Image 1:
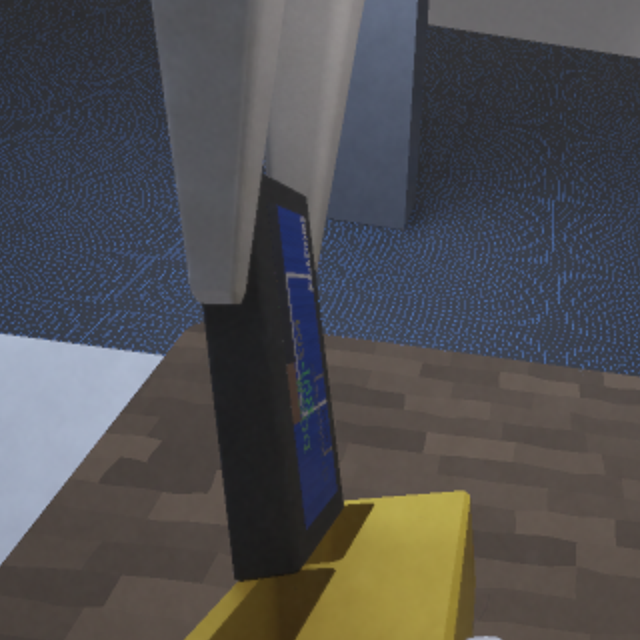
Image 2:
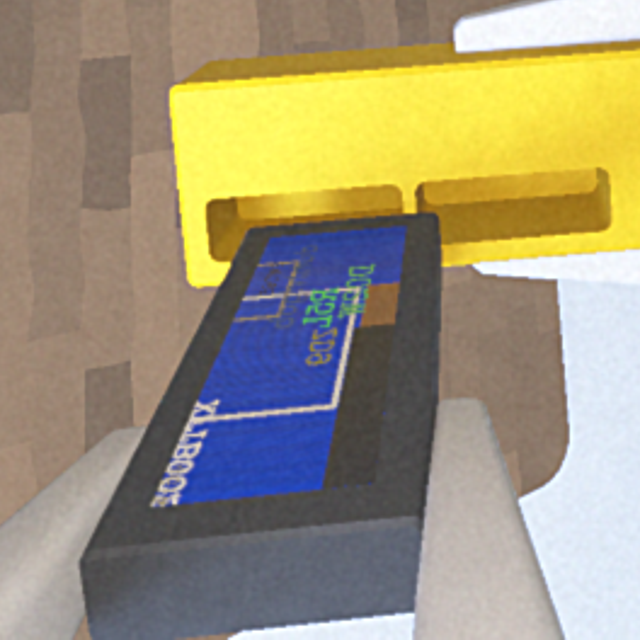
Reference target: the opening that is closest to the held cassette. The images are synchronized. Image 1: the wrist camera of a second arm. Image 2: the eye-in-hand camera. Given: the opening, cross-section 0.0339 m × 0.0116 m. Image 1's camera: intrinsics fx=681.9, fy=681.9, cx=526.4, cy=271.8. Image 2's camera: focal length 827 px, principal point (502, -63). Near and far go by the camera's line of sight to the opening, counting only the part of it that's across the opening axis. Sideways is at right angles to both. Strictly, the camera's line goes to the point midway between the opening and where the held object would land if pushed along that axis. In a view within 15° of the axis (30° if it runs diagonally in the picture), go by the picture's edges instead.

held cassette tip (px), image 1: (296, 541)
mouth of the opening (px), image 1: (330, 530)
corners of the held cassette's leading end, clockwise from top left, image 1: (295, 516), (342, 509), (298, 573), (236, 582)
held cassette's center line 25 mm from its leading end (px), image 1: (279, 401)
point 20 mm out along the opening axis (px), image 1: (324, 423)
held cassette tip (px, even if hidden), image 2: (345, 246)
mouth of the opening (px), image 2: (305, 223)
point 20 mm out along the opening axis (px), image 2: (278, 280)
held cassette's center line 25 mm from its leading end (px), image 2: (322, 335)
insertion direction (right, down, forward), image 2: [-0.04, -0.08, 1.00]
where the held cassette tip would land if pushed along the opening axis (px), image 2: (346, 244)
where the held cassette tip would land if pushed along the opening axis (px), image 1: (296, 544)
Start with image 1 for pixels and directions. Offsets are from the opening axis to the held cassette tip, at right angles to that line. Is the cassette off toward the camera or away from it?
toward
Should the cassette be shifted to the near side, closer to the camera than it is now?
No
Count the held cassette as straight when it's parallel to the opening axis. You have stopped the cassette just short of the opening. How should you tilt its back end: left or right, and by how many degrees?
Right, 4°
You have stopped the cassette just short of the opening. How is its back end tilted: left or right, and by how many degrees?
Left, 4°
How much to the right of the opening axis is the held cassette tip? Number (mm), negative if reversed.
-5.9
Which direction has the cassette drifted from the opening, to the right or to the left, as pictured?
It has drifted to the left.
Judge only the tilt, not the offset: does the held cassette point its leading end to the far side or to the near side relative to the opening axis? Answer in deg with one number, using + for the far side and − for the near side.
0
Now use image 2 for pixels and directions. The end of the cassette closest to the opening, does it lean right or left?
It leans left.
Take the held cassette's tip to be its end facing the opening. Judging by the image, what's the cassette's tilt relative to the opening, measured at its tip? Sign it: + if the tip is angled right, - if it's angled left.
-2°
